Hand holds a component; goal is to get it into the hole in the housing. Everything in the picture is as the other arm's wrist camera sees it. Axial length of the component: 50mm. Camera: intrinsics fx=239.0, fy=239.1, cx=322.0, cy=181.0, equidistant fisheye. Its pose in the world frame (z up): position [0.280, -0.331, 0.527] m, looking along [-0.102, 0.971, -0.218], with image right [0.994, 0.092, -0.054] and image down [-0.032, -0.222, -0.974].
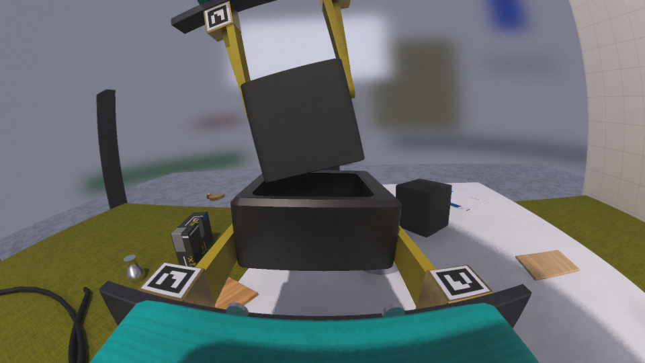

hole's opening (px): (313, 182)
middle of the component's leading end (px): (315, 164)
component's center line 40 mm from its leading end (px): (299, 95)
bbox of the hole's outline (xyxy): [249, 172, 376, 197]
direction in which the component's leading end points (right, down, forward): [0.23, 0.95, 0.21]
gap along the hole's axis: 6.5 mm
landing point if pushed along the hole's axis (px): (315, 175)
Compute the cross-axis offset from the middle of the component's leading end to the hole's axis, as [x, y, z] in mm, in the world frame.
[1.1, -17.7, 0.0]
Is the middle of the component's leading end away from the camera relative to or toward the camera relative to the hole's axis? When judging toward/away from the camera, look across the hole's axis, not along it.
away
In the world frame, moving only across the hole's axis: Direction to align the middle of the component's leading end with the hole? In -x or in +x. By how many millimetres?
+x, 1.1 mm
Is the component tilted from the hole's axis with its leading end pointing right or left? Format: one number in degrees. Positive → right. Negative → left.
+14
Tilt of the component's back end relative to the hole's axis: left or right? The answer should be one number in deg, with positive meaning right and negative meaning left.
-14
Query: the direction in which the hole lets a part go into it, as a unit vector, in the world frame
[-0.07, -0.01, -1.00]
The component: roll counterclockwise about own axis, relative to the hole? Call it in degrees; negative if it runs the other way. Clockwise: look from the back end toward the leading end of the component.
-2
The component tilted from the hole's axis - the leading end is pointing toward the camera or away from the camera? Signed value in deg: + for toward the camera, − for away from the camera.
+1
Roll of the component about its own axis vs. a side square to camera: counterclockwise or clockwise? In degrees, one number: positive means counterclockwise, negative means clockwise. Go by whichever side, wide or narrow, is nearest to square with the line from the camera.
-4
